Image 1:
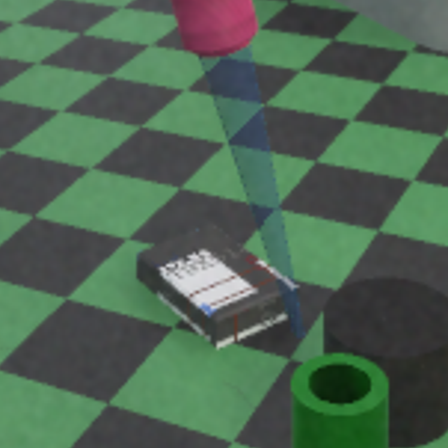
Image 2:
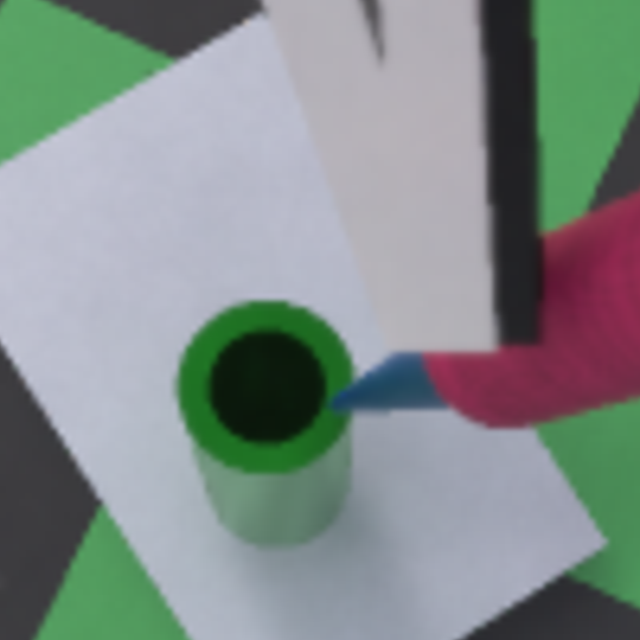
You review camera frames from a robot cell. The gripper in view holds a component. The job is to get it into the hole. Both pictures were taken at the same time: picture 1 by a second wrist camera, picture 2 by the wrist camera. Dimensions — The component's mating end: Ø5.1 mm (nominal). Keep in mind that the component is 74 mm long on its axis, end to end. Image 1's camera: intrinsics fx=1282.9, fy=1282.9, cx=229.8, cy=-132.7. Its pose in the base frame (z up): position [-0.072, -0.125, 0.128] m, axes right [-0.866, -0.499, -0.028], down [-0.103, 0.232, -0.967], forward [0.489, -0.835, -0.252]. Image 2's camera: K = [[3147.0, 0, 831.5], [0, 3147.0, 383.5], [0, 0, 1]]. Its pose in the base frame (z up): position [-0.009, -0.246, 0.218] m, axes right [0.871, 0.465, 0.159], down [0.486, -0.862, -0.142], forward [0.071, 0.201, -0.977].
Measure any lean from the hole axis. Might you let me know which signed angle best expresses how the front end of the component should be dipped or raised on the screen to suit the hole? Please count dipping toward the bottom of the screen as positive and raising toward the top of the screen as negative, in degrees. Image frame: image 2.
+2.8°
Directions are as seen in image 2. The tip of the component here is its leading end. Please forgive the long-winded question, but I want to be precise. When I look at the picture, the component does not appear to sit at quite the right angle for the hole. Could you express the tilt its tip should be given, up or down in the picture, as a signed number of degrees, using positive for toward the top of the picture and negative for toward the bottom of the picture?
-2.8°
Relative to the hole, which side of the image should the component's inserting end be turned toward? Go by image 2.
Right
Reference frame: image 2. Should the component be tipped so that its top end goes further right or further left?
left
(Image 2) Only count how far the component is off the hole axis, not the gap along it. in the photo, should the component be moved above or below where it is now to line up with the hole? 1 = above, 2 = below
1
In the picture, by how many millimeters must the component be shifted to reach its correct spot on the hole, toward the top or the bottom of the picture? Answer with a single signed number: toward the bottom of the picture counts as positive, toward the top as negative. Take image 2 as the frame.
-1 mm
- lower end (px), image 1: [299, 335]
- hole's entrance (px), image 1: [339, 383]
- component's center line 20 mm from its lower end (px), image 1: [252, 154]
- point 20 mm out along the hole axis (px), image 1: [338, 202]
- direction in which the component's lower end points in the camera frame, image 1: [0.24, 0.95, 0.19]
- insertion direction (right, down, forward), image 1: [0.03, 0.97, 0.25]
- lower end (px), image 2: [338, 404]
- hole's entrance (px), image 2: [267, 387]
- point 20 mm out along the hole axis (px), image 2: [260, 328]
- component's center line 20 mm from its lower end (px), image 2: [434, 370]
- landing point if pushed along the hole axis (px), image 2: [338, 415]
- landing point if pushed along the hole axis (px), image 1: [300, 374]
